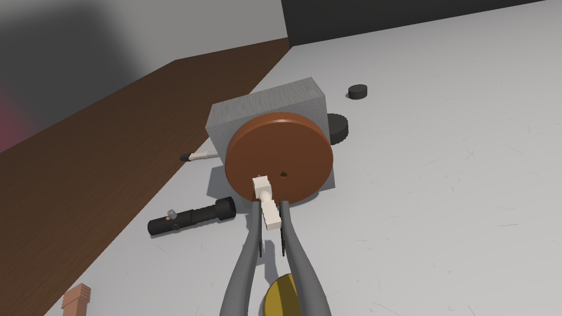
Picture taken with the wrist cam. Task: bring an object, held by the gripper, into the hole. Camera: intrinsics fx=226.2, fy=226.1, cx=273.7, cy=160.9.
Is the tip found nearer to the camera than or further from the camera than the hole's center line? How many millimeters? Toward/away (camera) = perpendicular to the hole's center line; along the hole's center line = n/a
Nearer, 6.4 mm
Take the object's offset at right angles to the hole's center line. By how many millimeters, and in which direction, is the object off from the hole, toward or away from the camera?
6.4 mm toward the camera
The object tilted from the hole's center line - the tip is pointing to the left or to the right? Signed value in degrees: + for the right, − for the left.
-8
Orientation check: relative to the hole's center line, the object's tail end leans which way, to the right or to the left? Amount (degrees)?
Right, 8°
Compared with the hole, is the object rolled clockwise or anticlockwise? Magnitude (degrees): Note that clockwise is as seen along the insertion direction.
Can't tell exactly from this view: somewhere between 26° clockwise and 15° anticlockwise. I'd look again from closer, or from another side.
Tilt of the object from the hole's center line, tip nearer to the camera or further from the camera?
Further
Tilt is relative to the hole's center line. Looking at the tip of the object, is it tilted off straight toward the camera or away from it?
Away
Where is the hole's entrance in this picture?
(283, 175)
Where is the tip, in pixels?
(259, 178)
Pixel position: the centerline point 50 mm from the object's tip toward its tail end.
(271, 216)
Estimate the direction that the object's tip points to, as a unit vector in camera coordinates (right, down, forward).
[-0.21, -0.41, 0.89]
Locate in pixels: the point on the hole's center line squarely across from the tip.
(284, 181)
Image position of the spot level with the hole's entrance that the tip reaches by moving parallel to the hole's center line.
(259, 173)
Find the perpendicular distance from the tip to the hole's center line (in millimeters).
21.8 mm
